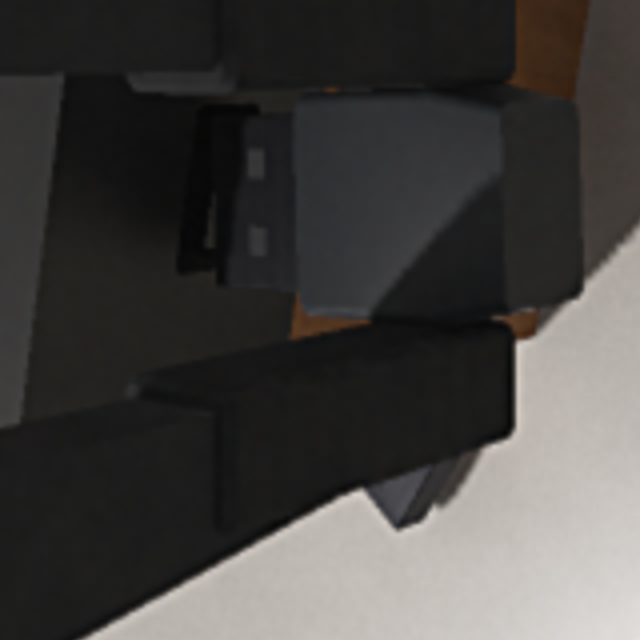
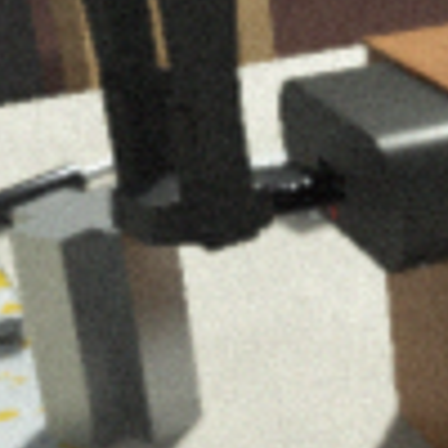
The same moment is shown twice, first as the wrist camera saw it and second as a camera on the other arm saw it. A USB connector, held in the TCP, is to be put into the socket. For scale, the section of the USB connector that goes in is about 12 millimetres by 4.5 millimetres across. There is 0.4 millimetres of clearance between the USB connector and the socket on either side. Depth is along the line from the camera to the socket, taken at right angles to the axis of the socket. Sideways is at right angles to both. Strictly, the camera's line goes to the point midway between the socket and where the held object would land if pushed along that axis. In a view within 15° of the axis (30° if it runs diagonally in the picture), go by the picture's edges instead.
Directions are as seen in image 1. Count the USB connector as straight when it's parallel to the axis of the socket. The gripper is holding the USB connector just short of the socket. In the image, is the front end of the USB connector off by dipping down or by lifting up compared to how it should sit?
down
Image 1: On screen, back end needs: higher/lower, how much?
Lower, 12°
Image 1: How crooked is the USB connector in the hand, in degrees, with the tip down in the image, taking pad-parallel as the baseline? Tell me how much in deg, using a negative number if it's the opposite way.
3
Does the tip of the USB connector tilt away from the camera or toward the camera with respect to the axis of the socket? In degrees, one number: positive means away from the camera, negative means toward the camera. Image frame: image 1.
11
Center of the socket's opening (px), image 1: (218, 188)
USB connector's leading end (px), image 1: (241, 199)
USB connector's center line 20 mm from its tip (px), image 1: (417, 201)
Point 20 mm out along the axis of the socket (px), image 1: (407, 266)
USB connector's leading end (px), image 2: (314, 182)
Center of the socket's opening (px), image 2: (332, 180)
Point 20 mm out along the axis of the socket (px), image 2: (208, 204)
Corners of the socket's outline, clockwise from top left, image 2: (317, 153), (344, 175), (347, 207), (320, 184)
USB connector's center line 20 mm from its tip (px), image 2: (201, 204)
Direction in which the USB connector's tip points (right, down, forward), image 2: [0.77, -0.23, 0.60]
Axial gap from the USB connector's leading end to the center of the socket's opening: 2.9 mm
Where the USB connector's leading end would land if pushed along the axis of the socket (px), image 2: (331, 178)
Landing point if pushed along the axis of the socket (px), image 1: (215, 188)
